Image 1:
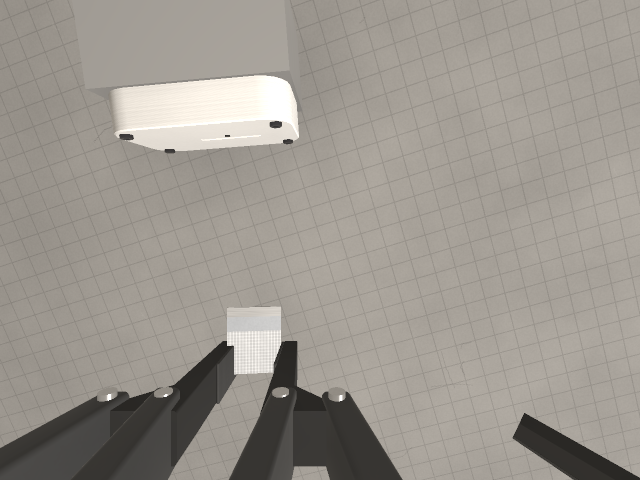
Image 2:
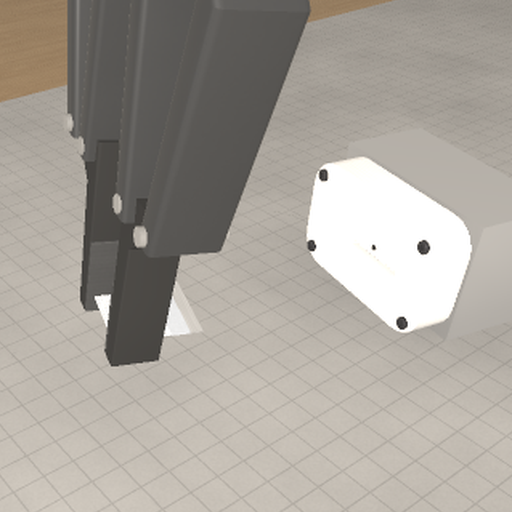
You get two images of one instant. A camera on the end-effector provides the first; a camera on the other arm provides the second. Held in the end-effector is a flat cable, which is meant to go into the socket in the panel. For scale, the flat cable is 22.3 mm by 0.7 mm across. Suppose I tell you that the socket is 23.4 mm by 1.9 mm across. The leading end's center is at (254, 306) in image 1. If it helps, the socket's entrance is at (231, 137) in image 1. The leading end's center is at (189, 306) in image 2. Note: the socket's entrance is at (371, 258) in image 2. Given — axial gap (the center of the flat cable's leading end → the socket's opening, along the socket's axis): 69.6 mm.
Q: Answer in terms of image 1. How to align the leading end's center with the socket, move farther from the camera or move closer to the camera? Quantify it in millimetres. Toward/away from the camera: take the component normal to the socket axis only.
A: 3 mm farther
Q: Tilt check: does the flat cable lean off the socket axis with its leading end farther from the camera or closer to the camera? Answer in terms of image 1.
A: farther
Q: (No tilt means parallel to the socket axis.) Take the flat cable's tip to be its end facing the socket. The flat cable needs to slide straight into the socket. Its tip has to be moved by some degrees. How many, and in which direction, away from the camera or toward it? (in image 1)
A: 6 degrees, toward the camera.
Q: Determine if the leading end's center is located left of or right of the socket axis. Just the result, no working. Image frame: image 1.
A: right
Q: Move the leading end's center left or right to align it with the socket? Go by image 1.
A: left
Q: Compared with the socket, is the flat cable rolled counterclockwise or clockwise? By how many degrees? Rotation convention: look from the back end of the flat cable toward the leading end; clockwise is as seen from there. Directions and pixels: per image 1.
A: 9° clockwise
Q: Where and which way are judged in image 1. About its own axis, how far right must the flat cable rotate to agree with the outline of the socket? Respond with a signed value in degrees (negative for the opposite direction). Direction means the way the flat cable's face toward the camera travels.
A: -9
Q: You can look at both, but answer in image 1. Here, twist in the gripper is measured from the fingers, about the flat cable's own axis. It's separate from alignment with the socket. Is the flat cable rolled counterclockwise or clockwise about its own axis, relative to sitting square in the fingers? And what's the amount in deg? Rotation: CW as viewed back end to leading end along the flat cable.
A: 6° clockwise
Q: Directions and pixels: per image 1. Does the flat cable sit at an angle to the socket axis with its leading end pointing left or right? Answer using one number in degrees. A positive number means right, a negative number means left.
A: +5
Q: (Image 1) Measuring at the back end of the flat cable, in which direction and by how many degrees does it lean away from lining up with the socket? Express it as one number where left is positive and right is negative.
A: +5°
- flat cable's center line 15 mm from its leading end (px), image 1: (254, 342)
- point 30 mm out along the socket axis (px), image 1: (238, 212)
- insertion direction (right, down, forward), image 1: [-0.07, -0.99, -0.12]
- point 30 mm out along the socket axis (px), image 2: (294, 277)
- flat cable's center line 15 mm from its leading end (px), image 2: (143, 311)
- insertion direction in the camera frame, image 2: [0.92, -0.26, 0.28]
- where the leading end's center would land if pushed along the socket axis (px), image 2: (379, 257)
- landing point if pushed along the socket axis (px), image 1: (237, 135)
